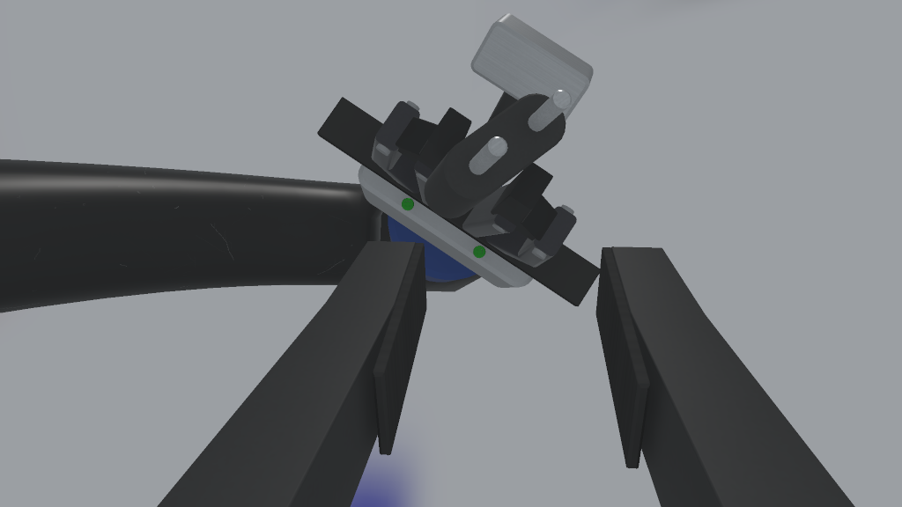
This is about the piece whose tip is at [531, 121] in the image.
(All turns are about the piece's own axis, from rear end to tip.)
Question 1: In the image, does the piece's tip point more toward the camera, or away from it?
toward
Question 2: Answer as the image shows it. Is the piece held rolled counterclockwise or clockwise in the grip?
clockwise
